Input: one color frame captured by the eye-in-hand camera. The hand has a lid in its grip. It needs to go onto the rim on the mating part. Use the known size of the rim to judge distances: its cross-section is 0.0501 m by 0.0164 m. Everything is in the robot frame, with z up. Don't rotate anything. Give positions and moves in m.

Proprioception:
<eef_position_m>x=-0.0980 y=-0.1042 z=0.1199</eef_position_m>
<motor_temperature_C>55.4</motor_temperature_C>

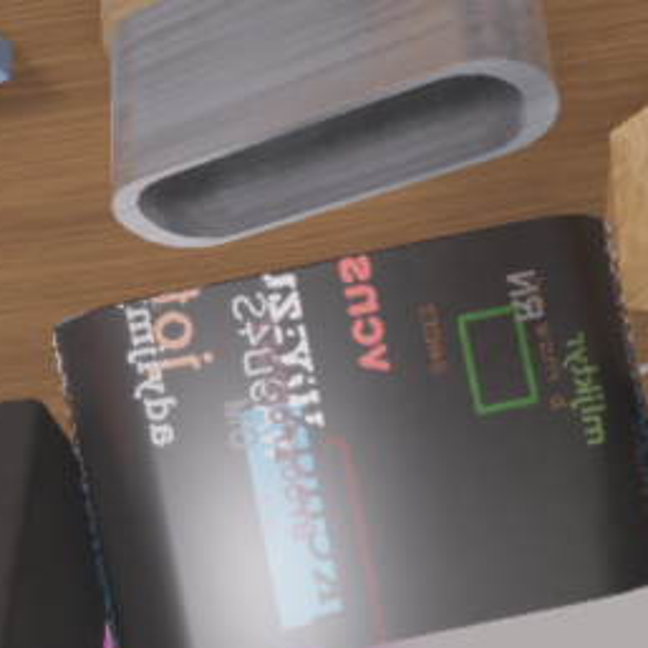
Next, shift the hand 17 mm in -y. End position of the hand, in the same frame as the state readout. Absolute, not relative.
x=-0.0980 y=-0.1212 z=0.1199
